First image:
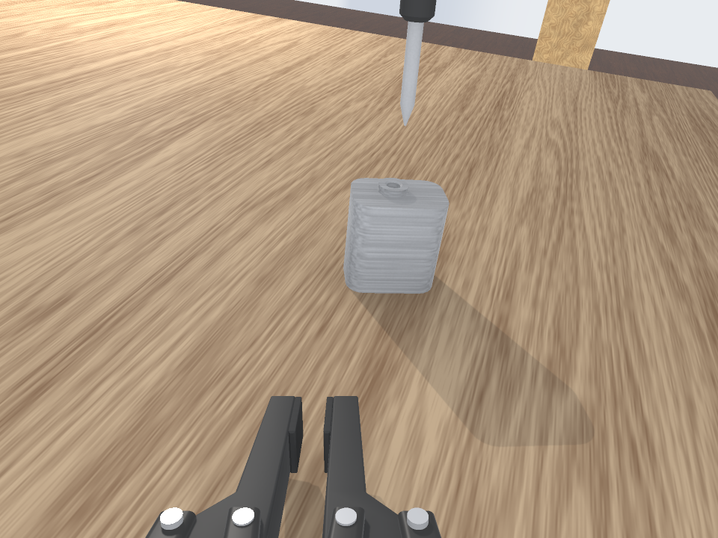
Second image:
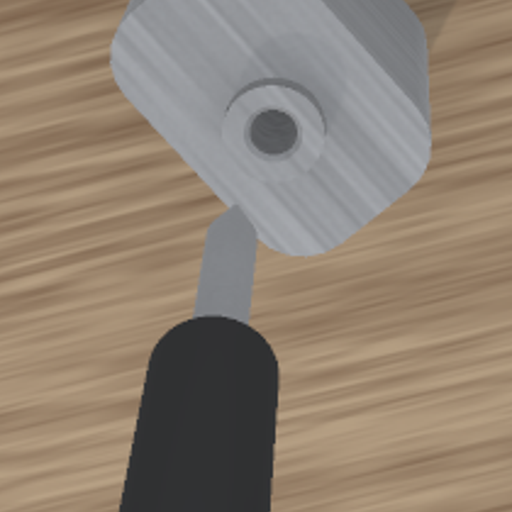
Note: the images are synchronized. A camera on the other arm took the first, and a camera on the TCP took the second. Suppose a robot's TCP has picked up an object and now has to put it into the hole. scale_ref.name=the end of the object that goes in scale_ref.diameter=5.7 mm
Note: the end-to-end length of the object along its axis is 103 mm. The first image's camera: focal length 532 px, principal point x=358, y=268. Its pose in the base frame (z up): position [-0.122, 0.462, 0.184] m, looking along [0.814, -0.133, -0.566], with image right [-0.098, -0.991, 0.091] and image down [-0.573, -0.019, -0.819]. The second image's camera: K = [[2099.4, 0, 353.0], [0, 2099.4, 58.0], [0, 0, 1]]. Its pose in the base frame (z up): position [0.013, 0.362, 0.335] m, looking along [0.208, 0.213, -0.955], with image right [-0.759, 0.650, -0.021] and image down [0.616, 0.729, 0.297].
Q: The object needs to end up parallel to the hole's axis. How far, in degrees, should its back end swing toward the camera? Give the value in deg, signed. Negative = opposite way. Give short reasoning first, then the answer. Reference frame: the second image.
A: If it were straight, the object would be seen about 22° from end-on
It's seen about 23° from end-on
Its back end leans 23 - 22 = 1° away from the camera, so its tip points toward the camera
Answer: +1

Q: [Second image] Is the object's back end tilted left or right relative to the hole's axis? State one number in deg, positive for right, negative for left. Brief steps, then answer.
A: Tip at x=236, y=207
50 mm back along its center line: x=207, y=422
If it were straight, that would be at x=195, y=406
The difference has a component of 14.1 px right
At about 10.91 px/mm, that's 14.1 / 10.91 = 1.3 mm
Its back end leans asin(1.3 / 50) = 1° that way, so its tip points left
Answer: +1

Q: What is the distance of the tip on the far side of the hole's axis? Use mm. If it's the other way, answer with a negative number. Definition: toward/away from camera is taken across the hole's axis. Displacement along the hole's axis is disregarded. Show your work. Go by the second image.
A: The second image: tip at x=236, y=207, hole at x=273, y=134
The first image: tip at x=405, y=125, hole at x=393, y=184
Let g be the gap along the axis, d the offset away from the second image's camera, and s the offset to the right in the second image
s ≈ -2.8 mm
In the second image it looks 9.0 mm out along the axis: 0.34 g + 0.94 d + 0.01 s = 9.0
In the first image it looks 23.8 mm out along the axis: 0.91 g + 0.27 d - 0.33 s = 23.8
Solving: g = 25.0 mm, d = 0.6 mm
Answer: +0.6
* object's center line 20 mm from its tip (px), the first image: x=410, y=74
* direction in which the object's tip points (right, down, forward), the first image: [-0.05, 0.82, 0.57]
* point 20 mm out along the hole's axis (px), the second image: x=263, y=191
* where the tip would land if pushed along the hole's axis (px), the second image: x=250, y=134
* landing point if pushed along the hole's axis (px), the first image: x=396, y=182

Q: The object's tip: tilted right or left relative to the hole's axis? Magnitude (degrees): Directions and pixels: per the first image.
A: right, 2°

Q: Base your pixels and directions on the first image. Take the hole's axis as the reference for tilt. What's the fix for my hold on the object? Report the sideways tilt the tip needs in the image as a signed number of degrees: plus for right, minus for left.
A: -2°

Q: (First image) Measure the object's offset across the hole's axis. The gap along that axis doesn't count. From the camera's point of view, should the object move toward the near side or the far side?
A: Toward the near side.

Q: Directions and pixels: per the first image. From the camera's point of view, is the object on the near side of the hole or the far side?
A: The far side.
